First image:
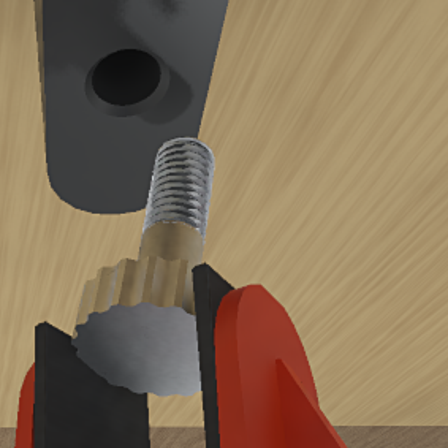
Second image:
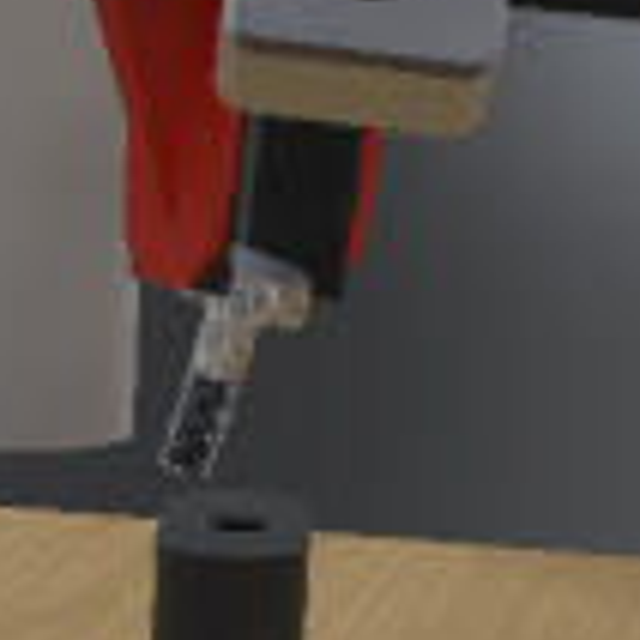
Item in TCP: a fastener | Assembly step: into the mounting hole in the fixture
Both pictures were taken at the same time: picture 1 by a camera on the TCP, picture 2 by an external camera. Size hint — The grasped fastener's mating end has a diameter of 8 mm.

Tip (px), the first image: x=185, y=158
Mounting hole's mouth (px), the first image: x=127, y=84
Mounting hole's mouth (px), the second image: x=235, y=523
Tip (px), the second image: x=185, y=468
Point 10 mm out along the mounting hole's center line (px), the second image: x=238, y=454
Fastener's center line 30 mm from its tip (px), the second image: x=247, y=271
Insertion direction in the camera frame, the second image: [-0.05, 0.97, 0.23]
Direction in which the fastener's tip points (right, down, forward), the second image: [-0.30, 0.91, 0.29]
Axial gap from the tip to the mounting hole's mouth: 6.4 mm
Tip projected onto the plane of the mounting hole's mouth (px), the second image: x=183, y=512
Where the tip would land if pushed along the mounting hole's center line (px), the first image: x=179, y=122
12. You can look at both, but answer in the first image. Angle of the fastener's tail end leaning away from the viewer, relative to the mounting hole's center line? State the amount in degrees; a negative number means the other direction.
-7
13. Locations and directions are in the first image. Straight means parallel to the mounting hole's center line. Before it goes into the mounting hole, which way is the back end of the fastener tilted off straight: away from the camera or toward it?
The back end is tilted 7° toward the camera.
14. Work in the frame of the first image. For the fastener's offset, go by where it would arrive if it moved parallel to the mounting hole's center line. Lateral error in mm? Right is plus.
5.9 mm
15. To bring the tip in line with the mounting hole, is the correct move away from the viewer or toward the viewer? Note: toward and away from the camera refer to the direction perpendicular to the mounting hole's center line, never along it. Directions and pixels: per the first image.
Toward
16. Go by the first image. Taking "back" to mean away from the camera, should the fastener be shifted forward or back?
forward
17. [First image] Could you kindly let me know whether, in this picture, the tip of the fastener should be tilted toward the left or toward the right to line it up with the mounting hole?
The tip should be tilted toward the left.
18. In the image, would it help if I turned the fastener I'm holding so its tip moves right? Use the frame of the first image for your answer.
No
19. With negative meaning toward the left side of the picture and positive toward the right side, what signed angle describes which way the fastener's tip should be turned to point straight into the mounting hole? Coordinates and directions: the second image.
+15°
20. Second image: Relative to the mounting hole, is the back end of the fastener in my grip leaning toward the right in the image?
Yes
